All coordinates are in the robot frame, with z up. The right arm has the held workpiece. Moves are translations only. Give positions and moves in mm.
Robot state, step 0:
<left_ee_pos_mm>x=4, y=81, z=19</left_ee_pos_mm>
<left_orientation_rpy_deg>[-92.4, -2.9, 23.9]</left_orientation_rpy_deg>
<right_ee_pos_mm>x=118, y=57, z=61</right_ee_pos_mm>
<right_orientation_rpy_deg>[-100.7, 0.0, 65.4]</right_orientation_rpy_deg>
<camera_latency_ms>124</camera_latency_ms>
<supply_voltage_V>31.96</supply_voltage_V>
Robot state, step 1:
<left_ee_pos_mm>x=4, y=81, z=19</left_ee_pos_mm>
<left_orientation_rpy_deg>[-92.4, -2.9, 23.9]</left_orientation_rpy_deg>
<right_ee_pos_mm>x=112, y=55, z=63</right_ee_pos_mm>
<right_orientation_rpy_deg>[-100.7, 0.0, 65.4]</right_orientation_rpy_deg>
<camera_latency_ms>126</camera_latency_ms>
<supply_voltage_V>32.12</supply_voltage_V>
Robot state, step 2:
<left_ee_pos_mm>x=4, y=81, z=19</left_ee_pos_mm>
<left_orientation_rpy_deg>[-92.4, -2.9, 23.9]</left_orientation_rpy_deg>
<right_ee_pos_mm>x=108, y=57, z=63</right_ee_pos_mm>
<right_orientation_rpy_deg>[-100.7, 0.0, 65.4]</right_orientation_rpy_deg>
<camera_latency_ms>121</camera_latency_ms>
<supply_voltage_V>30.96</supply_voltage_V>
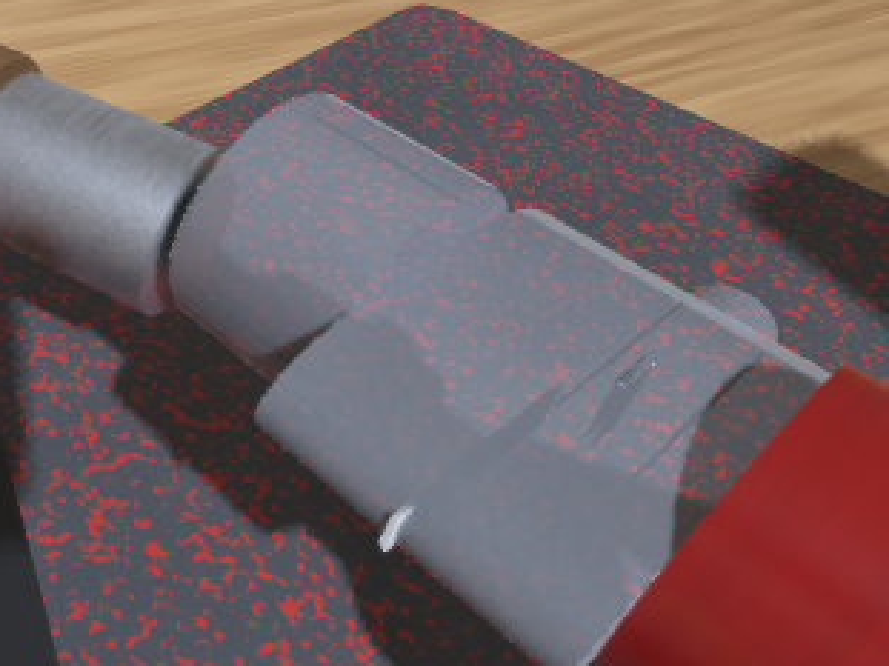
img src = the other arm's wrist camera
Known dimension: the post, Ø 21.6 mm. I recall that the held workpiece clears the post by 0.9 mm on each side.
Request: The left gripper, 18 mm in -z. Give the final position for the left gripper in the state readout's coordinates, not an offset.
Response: x=4, y=81, z=1
